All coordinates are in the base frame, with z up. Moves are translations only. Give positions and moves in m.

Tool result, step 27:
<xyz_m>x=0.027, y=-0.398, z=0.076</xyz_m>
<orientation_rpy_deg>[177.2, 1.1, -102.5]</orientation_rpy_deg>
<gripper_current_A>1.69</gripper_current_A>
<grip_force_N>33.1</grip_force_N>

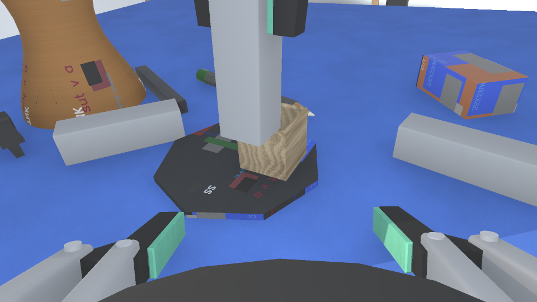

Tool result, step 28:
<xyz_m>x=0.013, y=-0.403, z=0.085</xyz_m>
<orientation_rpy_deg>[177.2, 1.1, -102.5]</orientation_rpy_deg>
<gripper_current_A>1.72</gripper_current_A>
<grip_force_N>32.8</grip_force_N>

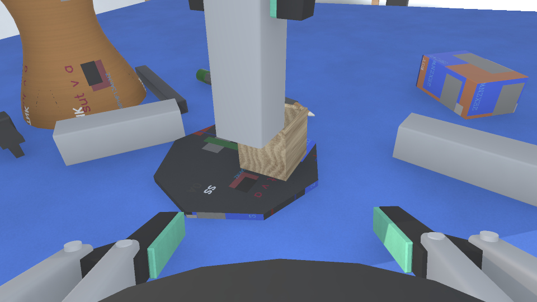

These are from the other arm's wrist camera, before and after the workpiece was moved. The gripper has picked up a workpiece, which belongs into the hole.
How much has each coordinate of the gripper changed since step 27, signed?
x=-0.014, y=-0.005, z=0.009
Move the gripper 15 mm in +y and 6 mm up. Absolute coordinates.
x=0.013, y=-0.388, z=0.091
